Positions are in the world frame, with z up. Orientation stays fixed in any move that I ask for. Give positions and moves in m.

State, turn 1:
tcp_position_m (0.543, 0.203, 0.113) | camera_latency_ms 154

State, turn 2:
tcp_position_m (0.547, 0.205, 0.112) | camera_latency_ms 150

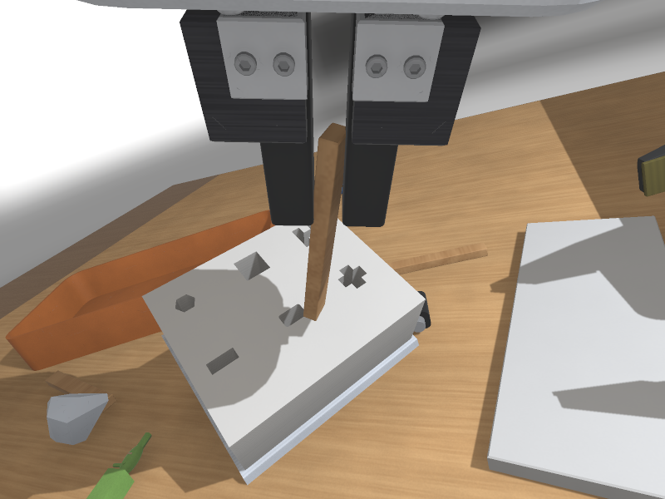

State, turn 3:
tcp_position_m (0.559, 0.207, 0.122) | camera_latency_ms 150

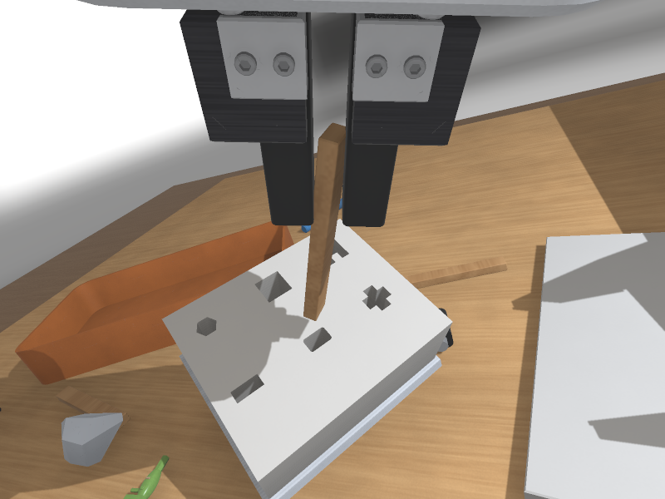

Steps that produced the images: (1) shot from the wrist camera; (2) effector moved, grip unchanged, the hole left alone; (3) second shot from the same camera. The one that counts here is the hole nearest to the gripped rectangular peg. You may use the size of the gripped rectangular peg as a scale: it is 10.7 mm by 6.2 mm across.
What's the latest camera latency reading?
150 ms
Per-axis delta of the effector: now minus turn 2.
(0.012, 0.002, 0.010)
